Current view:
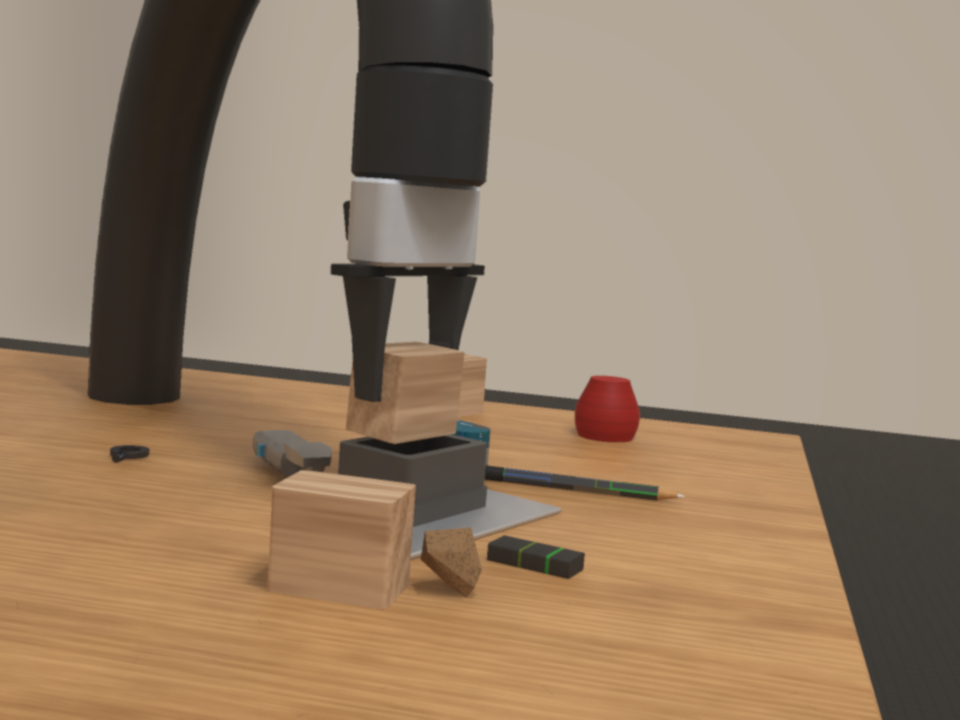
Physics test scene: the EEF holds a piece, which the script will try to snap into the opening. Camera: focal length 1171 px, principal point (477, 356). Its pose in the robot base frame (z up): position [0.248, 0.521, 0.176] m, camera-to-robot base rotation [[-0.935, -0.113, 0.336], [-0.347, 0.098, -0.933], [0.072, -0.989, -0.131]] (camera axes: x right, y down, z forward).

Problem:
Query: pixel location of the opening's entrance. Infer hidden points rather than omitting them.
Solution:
(414, 442)

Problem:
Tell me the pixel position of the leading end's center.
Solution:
(401, 431)

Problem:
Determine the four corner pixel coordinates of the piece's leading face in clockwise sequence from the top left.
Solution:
(343, 429), (408, 420), (457, 433), (393, 443)

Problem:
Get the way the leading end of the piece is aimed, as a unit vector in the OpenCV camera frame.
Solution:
[-0.11, 0.98, 0.14]

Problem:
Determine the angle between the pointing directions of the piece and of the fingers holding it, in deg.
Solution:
2 degrees

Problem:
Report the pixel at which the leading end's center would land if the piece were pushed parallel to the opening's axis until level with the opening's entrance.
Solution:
(400, 440)

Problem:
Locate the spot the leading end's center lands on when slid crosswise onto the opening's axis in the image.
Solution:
(415, 433)

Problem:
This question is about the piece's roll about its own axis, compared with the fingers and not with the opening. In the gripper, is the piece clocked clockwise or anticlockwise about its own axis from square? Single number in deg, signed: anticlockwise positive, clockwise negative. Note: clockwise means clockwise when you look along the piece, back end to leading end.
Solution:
0

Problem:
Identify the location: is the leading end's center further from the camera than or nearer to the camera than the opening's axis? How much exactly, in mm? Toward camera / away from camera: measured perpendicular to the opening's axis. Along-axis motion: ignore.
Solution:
Can't tell exactly from this view: somewhere between 2 mm nearer and 9 mm further. I'd look again from closer, or from another side.

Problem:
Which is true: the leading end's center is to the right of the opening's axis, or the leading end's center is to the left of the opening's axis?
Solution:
Left

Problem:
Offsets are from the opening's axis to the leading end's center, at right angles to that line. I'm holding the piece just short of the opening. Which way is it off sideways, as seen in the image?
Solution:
Left.

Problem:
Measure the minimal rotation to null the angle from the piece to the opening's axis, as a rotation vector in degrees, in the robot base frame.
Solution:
[0, 2, 0]

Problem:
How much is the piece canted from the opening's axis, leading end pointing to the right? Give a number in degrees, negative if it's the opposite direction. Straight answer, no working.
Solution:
-2

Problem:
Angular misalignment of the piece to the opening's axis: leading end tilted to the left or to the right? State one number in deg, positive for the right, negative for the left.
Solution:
-2

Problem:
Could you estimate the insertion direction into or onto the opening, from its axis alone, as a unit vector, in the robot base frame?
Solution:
[0.00, 0.00, -1.00]

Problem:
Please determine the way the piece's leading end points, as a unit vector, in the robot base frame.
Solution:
[0.04, 0.00, -1.00]

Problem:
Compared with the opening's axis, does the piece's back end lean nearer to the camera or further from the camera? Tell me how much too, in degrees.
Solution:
Nearer, 1 degree
